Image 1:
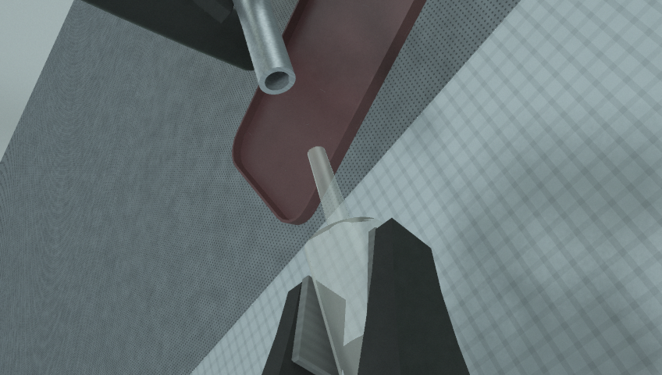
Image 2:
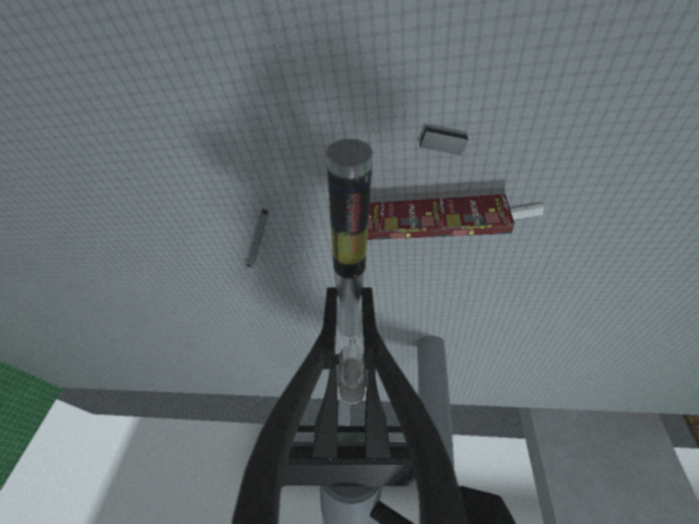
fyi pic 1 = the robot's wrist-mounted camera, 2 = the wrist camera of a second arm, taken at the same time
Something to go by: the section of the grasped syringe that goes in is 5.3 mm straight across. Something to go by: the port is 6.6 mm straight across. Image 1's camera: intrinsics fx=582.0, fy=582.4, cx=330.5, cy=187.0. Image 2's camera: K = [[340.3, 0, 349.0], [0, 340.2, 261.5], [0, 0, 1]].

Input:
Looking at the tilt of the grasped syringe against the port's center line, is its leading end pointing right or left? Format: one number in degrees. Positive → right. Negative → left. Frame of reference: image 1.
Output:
0

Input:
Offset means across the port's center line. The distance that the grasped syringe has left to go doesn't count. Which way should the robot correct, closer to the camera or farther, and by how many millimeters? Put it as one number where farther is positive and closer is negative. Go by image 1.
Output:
-1.6 mm

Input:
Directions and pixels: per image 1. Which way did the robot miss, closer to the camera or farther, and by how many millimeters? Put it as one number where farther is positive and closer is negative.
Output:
+1.6 mm
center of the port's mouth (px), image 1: [277, 81]
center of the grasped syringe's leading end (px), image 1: [316, 152]
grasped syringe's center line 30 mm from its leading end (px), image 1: [352, 262]
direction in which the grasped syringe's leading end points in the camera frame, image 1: [-0.27, -0.80, 0.54]
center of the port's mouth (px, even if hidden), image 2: [349, 329]
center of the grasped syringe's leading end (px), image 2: [352, 341]
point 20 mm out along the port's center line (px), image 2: [349, 343]
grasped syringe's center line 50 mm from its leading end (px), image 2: [352, 370]
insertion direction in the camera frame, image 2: [0.00, -0.60, -0.80]
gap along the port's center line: 24.0 mm
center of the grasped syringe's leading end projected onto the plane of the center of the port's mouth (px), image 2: [353, 323]
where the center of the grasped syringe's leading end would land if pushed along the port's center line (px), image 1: [292, 80]

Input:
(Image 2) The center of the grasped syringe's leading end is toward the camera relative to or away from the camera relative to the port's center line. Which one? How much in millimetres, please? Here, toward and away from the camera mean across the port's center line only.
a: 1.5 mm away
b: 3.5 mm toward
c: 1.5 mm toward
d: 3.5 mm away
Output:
d
